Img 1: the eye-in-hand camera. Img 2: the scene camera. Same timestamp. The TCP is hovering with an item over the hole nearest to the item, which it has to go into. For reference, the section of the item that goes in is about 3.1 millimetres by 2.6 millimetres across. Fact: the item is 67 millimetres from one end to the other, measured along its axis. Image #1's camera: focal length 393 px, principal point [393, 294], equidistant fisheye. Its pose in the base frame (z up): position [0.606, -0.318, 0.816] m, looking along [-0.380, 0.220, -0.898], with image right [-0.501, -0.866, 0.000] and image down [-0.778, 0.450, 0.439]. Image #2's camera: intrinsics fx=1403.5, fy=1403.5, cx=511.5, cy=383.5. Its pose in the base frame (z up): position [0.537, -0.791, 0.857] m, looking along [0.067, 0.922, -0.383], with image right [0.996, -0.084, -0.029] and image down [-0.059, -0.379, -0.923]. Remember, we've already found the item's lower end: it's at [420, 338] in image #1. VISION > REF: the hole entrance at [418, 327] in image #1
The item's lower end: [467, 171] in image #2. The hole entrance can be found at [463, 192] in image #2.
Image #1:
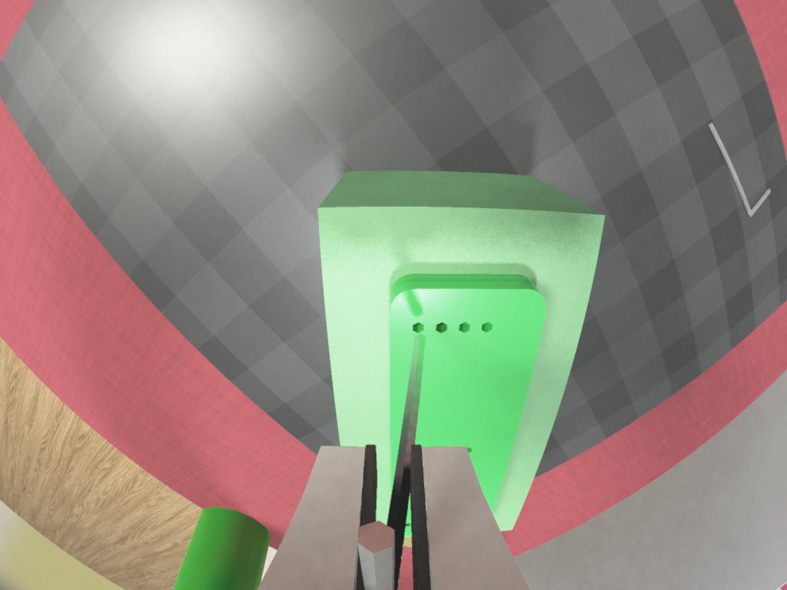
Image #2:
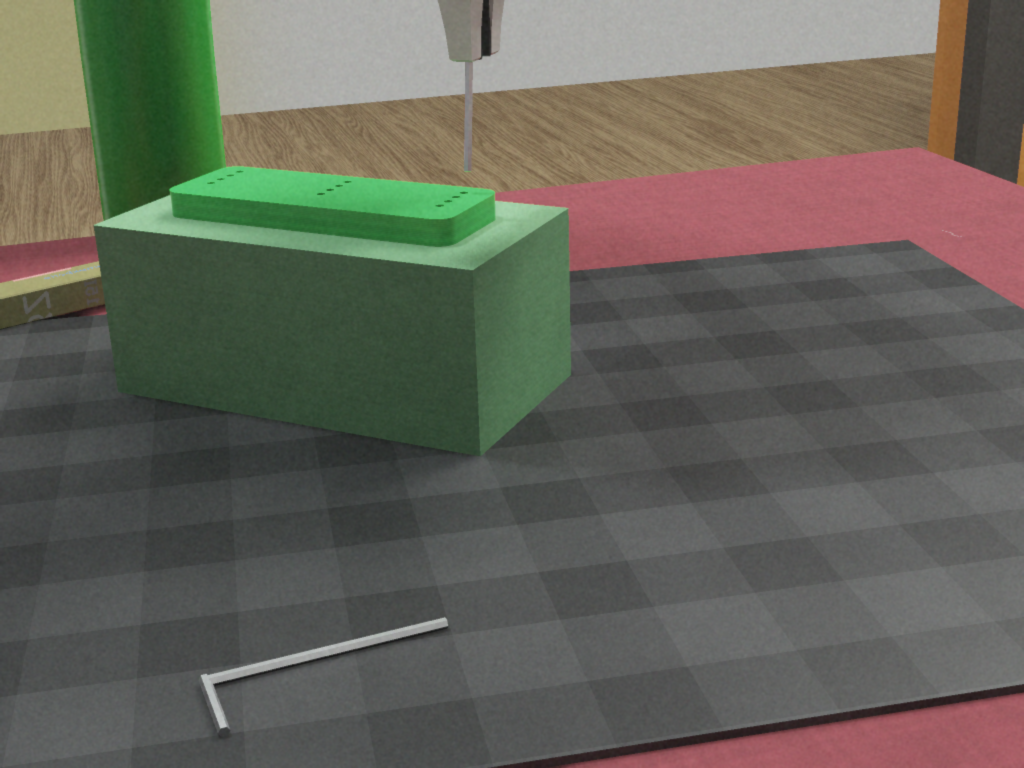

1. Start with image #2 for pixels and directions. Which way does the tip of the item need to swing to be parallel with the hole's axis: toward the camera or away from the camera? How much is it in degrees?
Away, 6°

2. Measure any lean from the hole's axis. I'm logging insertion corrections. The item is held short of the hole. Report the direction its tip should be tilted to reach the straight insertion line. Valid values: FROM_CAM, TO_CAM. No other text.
FROM_CAM

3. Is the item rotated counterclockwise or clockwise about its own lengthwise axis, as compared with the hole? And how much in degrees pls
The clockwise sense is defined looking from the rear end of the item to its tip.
0°

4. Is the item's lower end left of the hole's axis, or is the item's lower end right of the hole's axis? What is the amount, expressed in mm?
Right, 1.7 mm

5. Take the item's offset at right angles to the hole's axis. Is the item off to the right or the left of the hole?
It's off to the right.

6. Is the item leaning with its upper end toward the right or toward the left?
Its upper end is leaning toward the right.

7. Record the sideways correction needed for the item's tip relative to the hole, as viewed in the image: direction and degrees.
Right, 3°

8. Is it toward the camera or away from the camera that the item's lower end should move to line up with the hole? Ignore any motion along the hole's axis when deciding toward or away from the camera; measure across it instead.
Away

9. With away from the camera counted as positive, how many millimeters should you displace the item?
0.8 mm
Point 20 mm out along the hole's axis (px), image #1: [423, 374]
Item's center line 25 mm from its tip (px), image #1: [411, 408]
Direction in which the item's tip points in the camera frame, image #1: [0.12, -0.44, 0.89]
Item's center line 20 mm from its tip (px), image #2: [468, 114]
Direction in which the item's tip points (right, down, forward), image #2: [-0.02, 0.96, 0.28]
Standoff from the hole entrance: 8.1 mm
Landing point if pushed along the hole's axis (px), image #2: [468, 193]
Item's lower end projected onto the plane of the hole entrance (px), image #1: [418, 321]
